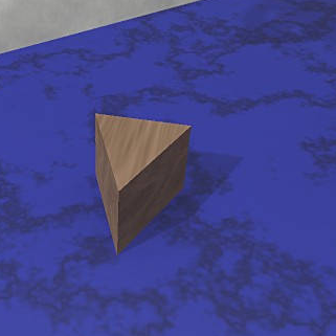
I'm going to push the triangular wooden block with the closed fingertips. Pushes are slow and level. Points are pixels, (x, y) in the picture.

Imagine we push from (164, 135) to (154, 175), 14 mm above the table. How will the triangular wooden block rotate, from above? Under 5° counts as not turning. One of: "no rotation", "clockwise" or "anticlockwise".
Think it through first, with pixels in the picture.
In the picture, it goes mostly down.
The center of mass is at (133, 173). Projected to the push's height, it's at (133, 184).
The push's line passes right of the center of mass.
Pushing down, right of the center of mass, turns it clockwise.
Answer: clockwise
